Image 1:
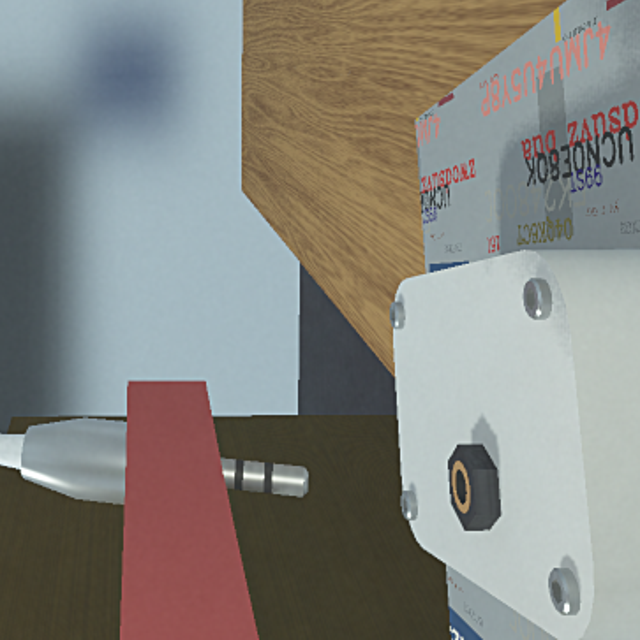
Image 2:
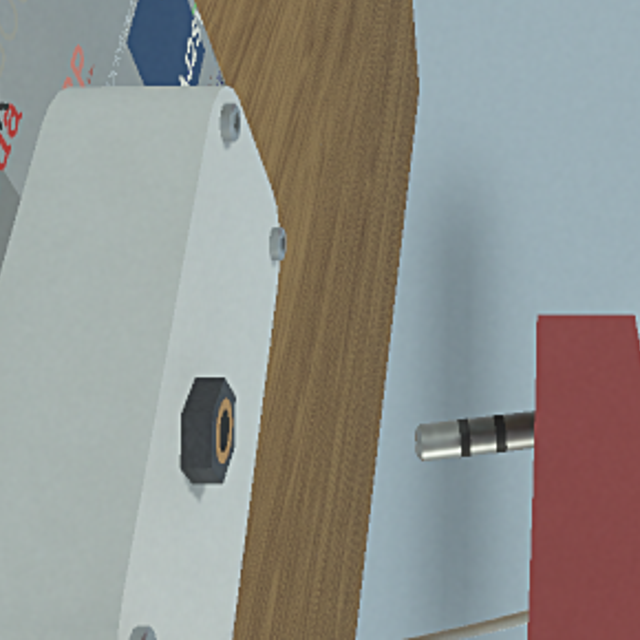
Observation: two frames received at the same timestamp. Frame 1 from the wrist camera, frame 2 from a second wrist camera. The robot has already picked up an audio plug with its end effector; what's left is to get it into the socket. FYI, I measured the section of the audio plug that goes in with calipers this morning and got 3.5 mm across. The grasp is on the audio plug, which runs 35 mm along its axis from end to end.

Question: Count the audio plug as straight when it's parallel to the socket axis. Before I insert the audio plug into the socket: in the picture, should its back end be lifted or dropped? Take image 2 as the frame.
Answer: Dropped

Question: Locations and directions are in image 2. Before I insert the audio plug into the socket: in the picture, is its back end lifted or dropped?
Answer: Lifted

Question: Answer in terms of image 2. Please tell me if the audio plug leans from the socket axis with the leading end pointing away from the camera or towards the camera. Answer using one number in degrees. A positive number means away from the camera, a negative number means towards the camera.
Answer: -7

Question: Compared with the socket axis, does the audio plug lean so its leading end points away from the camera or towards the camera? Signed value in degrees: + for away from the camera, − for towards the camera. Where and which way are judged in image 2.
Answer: -7
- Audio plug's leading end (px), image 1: [307, 482]
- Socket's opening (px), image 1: [461, 486]
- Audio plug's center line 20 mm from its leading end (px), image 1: [144, 464]
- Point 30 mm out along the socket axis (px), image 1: [214, 487]
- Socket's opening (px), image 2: [224, 430]
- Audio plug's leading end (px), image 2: [416, 443]
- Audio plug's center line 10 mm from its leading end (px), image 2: [517, 431]
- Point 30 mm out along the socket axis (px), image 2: [530, 429]
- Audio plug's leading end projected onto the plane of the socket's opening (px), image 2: [224, 444]
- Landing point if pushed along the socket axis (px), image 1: [463, 481]

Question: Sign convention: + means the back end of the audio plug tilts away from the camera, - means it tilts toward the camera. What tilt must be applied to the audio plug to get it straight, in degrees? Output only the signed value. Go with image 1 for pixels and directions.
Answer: -8
